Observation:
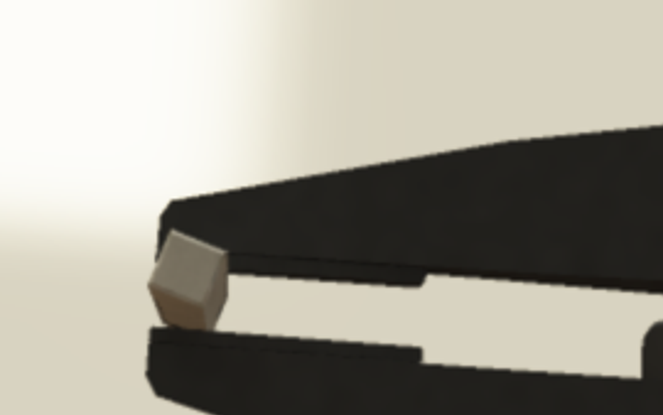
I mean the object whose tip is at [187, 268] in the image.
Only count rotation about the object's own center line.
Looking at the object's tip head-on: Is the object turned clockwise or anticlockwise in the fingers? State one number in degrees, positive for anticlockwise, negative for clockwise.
-18
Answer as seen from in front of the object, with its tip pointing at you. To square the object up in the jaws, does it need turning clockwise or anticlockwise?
Anticlockwise
